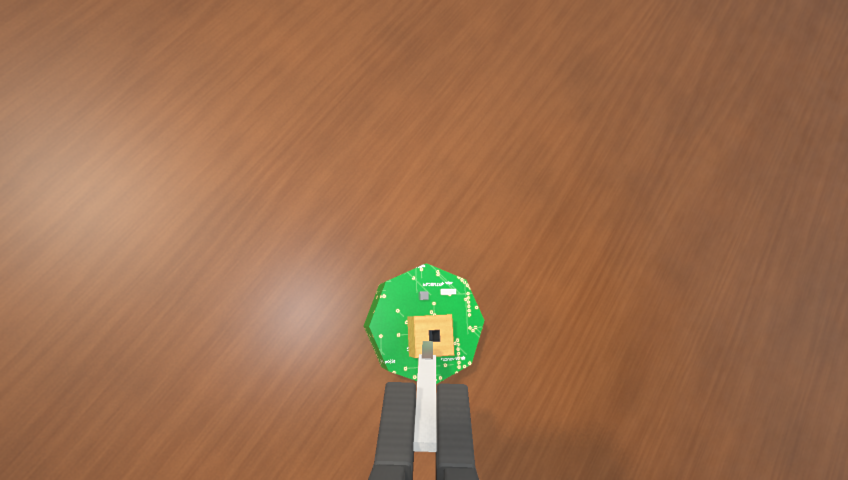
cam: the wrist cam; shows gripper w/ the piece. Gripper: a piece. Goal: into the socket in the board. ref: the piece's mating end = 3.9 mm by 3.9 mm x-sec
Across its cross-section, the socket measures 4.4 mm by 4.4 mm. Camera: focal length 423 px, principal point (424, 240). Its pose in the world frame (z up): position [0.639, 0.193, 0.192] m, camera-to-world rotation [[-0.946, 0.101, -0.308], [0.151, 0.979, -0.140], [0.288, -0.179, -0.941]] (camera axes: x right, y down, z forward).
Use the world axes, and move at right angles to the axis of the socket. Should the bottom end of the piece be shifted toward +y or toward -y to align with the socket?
-y

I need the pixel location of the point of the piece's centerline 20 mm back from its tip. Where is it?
(426, 376)

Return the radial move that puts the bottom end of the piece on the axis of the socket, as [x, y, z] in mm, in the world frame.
[-6.9, -1.2, 0.0]

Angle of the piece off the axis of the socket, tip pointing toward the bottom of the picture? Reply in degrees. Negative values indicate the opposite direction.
-30

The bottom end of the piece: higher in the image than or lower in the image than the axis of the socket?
lower

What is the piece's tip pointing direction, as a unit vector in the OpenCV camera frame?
[0.02, -0.30, 0.95]

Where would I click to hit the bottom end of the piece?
(427, 343)

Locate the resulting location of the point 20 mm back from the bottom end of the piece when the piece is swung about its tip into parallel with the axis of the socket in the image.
(445, 346)

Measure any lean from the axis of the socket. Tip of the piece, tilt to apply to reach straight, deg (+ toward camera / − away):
14°

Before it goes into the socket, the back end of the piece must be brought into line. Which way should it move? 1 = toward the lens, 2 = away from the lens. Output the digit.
2

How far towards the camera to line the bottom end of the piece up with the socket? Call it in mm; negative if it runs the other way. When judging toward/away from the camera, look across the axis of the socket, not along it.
-6

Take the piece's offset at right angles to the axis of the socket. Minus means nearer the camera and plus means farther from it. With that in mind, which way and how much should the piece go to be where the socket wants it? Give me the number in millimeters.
+6 mm

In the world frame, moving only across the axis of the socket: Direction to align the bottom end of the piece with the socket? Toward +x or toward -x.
-x

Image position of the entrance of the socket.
(434, 335)

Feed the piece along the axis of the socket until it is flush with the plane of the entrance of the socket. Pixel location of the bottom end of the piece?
(418, 341)
